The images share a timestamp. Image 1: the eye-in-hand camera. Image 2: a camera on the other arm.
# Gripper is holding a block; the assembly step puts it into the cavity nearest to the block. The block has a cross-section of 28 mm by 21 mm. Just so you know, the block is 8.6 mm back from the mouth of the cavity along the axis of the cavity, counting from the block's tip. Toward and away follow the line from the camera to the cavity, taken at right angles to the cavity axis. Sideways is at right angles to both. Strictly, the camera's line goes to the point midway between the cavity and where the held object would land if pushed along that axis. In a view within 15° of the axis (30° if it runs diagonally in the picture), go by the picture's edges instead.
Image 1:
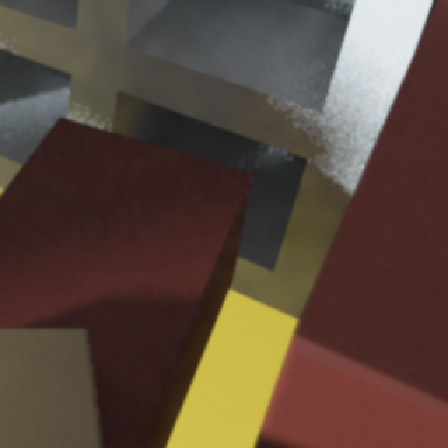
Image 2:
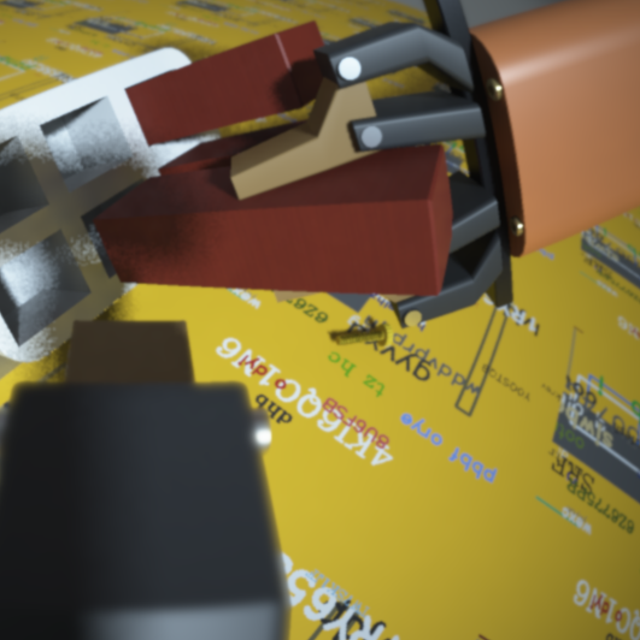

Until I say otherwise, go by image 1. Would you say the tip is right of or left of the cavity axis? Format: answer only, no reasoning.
left
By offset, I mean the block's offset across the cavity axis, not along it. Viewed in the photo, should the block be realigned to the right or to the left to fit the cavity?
Right
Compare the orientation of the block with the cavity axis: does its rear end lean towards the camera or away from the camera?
away
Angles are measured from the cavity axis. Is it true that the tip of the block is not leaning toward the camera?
No
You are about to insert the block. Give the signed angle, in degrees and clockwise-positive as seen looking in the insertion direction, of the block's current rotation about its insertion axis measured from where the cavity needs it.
-2°
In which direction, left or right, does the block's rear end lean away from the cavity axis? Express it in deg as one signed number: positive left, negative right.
-5
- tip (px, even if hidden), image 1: (148, 196)
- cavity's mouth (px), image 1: (195, 181)
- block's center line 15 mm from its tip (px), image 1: (109, 266)
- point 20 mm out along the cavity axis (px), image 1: (140, 260)
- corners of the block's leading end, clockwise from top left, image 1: (65, 118), (249, 172), (230, 273), (64, 215)
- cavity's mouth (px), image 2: (126, 226)
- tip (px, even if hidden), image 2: (134, 227)
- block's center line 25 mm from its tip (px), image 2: (201, 224)
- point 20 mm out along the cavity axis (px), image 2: (170, 222)
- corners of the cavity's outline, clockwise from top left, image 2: (80, 216), (142, 177), (166, 235), (109, 279)
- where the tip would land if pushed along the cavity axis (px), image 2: (116, 229)
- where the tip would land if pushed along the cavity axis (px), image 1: (171, 165)
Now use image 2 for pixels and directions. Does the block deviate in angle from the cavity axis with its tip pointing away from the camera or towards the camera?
towards
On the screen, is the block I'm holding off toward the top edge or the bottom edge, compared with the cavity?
bottom
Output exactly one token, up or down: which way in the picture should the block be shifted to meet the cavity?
up
